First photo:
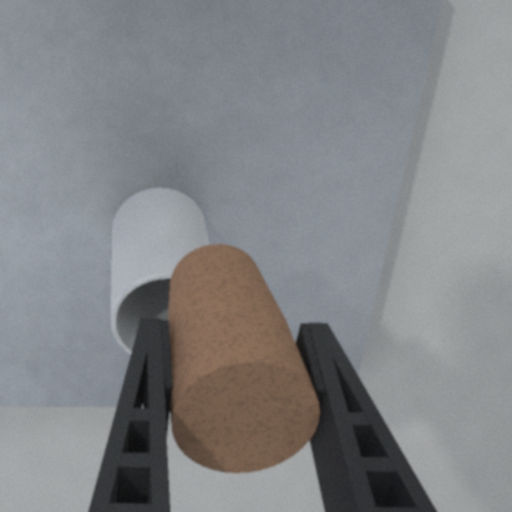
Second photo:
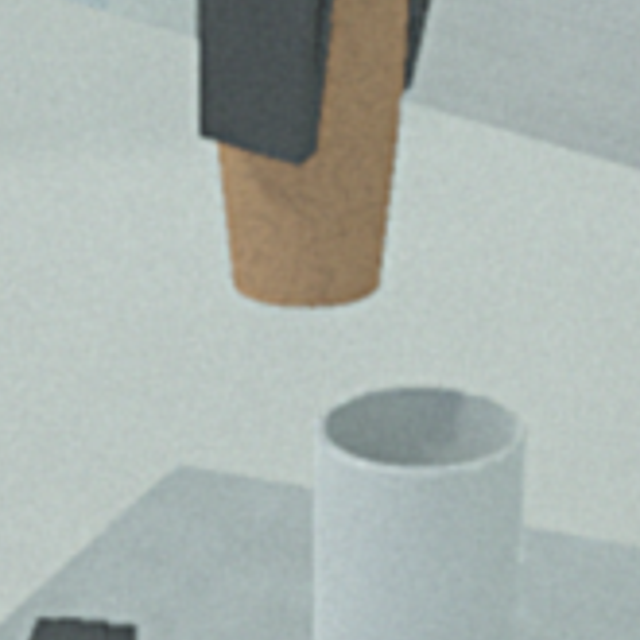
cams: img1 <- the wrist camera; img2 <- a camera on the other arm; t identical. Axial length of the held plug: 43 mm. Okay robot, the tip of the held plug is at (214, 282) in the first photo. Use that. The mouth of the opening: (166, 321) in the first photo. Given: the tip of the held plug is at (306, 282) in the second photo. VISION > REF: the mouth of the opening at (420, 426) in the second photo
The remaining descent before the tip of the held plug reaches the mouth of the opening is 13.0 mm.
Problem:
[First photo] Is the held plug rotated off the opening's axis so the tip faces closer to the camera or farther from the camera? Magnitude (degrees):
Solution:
0°
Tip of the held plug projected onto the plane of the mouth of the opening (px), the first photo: (209, 252)

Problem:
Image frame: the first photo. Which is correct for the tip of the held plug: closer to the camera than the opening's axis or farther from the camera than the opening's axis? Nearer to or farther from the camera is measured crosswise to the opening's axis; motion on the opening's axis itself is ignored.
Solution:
Closer

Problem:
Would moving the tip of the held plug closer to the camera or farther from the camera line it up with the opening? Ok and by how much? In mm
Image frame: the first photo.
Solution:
17 mm farther
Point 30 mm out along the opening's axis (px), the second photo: (423, 196)
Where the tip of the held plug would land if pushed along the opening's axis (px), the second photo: (307, 377)
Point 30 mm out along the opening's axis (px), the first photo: (173, 404)

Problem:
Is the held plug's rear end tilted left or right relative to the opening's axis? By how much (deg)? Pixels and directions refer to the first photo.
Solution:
1° right
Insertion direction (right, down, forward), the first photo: [-0.02, -0.57, 0.82]
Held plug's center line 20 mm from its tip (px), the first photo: (227, 339)

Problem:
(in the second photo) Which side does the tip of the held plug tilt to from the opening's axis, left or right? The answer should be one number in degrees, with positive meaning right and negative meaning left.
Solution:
0
